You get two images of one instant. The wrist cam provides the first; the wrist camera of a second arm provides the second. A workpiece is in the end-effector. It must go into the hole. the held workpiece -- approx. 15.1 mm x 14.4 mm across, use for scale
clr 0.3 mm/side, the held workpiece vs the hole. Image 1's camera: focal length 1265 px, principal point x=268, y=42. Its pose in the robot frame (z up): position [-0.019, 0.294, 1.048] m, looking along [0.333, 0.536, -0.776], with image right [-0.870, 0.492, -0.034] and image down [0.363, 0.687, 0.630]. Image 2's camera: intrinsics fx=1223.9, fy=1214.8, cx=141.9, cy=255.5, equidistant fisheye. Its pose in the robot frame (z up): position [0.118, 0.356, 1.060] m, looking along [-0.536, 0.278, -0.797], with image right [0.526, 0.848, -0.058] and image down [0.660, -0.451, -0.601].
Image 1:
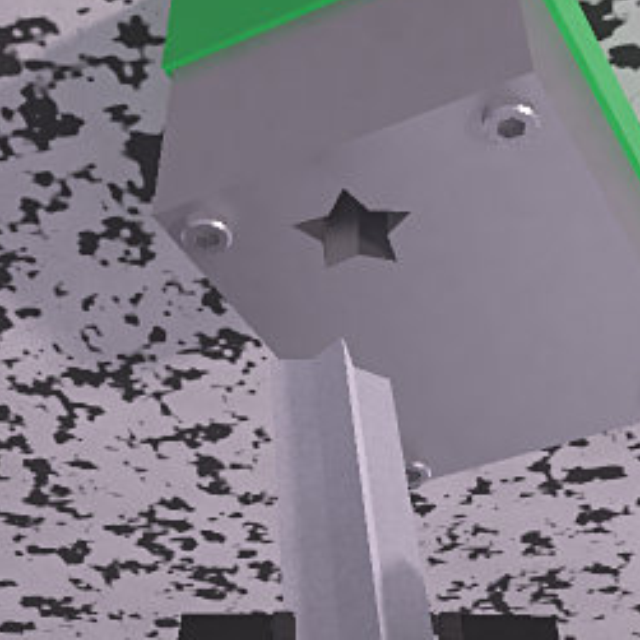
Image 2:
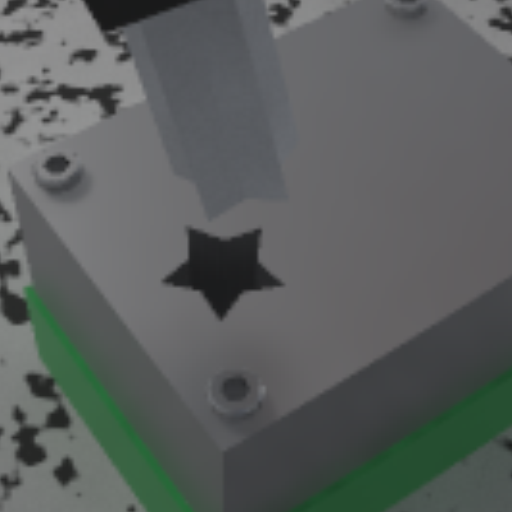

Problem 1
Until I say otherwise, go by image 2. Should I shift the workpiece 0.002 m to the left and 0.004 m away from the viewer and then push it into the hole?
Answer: No. Swing the workpiece's rear end 12° to the right and 3° toward the viewer, pivoting on its tip. Roll it 25° anticlockwise, as seen from its rear end. Then make that move, and slide it straight in.
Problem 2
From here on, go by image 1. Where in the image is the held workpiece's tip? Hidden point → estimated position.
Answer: x=324, y=380
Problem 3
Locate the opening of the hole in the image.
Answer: x=353, y=231
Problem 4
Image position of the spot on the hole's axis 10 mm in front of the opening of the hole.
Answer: x=354, y=289
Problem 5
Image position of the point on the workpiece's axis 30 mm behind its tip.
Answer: x=346, y=586
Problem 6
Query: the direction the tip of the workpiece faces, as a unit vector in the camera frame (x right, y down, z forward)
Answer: [-0.03, -0.46, 0.89]
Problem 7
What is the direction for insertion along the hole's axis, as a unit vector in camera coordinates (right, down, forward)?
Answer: [0.03, -0.63, 0.78]
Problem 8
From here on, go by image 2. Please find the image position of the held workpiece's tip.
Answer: x=241, y=176
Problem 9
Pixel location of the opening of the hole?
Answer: x=222, y=268
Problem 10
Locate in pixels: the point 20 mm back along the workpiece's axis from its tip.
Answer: x=201, y=47
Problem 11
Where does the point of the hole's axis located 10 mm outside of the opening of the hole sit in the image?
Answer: x=222, y=221
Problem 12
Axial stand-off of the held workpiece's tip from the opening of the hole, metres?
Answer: 0.023 m
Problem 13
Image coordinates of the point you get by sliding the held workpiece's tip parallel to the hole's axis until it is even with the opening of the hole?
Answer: x=240, y=290
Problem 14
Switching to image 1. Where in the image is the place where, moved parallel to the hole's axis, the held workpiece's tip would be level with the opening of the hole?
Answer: x=324, y=240
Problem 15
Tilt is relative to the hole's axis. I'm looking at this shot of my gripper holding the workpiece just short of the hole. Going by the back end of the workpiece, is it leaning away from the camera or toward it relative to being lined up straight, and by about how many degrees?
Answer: Toward the camera, 11°
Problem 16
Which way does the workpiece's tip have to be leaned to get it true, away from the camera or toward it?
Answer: Toward
